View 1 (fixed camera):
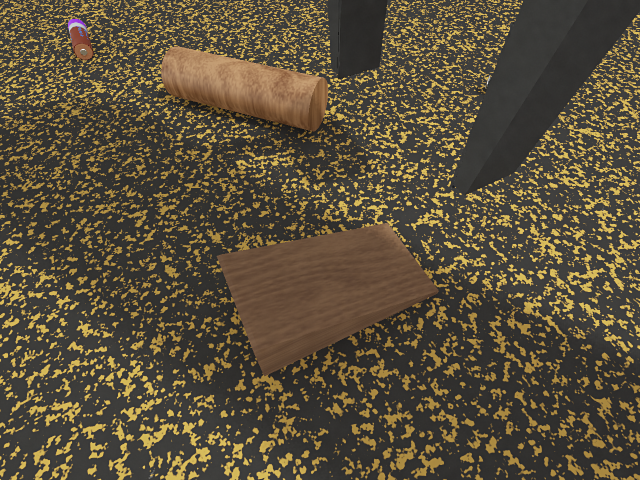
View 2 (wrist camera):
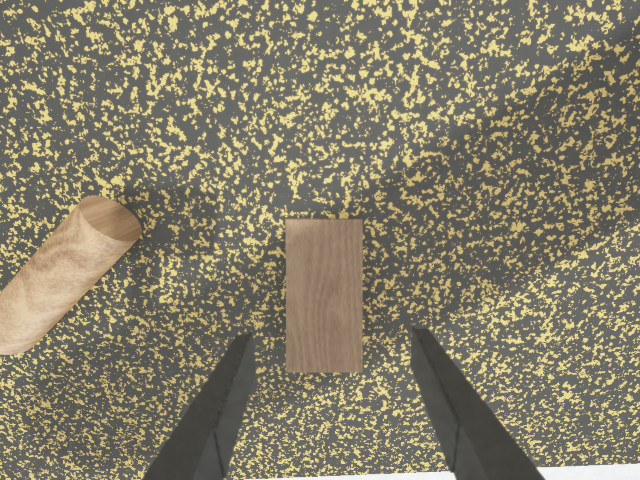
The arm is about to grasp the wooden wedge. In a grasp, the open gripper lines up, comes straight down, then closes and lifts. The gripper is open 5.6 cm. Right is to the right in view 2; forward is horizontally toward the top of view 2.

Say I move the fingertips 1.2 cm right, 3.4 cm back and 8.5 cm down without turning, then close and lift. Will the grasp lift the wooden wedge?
No.

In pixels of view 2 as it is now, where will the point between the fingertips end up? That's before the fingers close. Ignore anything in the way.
[346, 309]

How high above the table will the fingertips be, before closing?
1.0 cm
